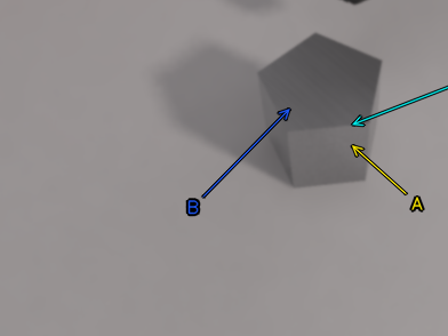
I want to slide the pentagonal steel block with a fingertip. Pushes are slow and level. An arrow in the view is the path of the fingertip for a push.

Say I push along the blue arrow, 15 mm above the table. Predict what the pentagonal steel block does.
It slides, and turns clockwise by about 30° (seen from above).
